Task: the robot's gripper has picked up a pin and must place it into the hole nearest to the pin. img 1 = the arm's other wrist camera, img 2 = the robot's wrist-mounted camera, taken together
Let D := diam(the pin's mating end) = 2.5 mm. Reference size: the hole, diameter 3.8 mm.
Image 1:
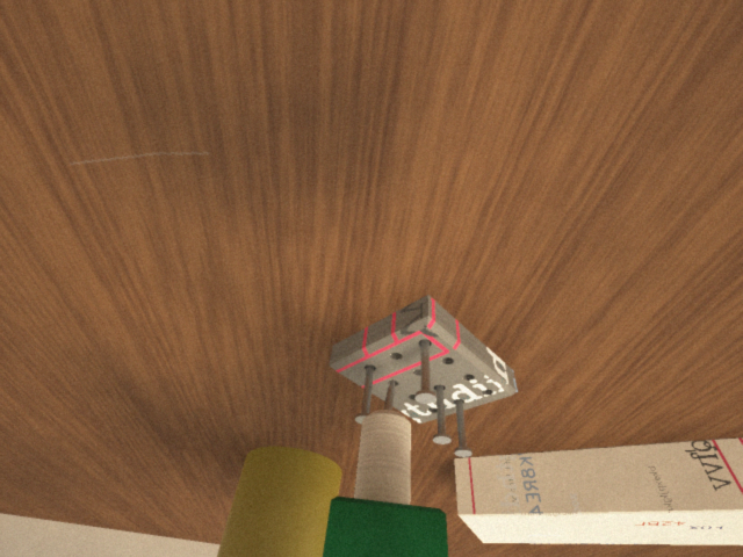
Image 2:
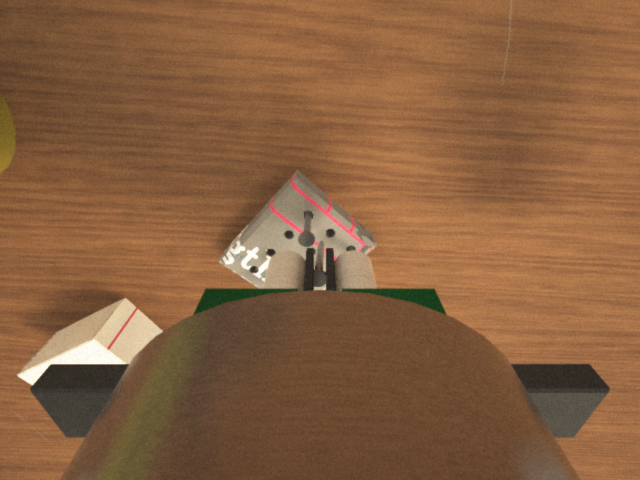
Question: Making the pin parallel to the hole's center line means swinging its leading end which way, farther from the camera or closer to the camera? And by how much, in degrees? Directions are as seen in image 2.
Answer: Closer, 6°

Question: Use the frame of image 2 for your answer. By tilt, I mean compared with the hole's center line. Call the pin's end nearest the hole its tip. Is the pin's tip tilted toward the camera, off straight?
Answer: No.

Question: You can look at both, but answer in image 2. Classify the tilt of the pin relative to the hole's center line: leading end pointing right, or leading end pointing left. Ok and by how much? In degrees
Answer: Right, 2°

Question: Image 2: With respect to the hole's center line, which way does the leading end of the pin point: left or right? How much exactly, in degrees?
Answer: Right, 2°

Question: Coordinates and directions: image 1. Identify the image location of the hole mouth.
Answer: (396, 356)

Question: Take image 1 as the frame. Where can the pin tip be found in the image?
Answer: (393, 379)

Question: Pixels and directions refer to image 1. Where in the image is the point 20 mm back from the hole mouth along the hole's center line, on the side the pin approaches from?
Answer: (392, 417)

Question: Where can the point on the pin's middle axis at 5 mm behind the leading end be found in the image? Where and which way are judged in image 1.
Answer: (390, 394)

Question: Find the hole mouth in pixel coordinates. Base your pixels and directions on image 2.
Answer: (330, 233)

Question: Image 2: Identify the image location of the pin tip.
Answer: (321, 240)

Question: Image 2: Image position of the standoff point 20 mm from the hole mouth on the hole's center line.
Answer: (332, 262)

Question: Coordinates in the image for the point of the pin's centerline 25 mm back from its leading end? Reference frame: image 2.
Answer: (318, 275)

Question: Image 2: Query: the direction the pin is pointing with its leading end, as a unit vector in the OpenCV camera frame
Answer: [0.05, -0.41, 0.91]

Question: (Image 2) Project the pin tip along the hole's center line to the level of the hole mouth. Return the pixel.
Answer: (321, 232)

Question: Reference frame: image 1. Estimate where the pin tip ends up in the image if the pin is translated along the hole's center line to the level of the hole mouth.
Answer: (394, 362)
